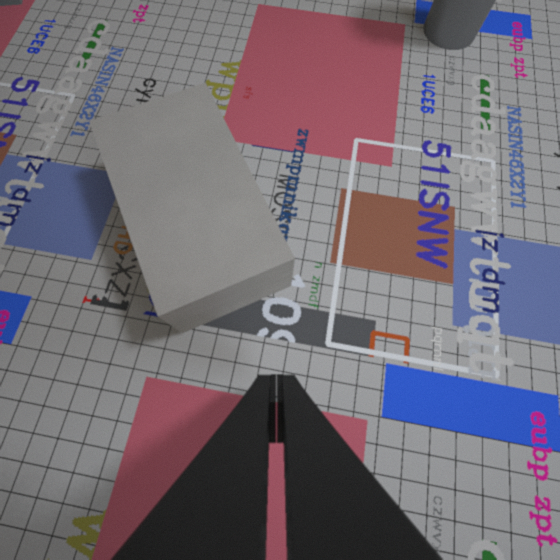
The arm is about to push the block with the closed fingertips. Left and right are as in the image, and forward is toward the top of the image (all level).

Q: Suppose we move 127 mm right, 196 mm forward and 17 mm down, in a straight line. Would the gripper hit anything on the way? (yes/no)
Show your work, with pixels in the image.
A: Path of the gripper's tip: [276, 391] to [470, 79]
Height above the table: 26 mm to 9 mm
Nothing is in the way.
Answer: no

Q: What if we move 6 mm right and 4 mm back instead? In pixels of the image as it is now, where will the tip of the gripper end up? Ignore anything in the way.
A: [289, 400]

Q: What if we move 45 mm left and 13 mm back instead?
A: [165, 426]
